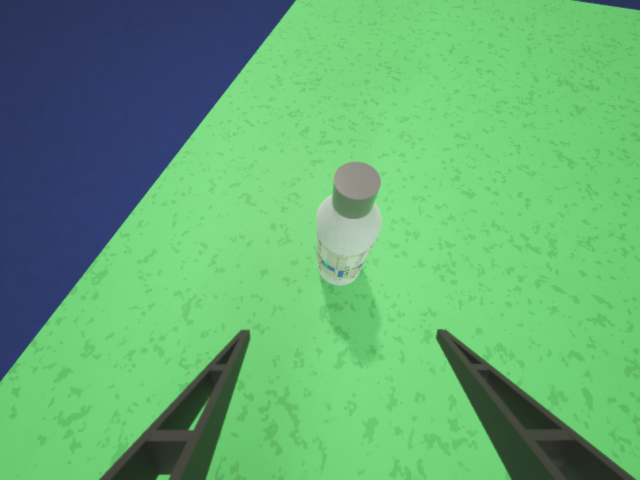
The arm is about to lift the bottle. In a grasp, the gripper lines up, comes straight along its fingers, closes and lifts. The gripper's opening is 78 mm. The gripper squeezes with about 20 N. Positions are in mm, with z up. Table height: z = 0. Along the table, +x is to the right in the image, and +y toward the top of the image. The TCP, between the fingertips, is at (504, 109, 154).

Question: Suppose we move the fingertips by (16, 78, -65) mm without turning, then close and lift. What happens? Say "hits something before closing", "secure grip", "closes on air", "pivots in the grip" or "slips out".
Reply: secure grip

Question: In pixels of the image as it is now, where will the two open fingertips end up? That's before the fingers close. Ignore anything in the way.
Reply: (303, 235) and (401, 235)

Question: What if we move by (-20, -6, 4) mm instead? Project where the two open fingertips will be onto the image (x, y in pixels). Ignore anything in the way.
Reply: (195, 348) and (393, 348)

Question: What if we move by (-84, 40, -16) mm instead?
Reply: (113, 258) and (256, 258)
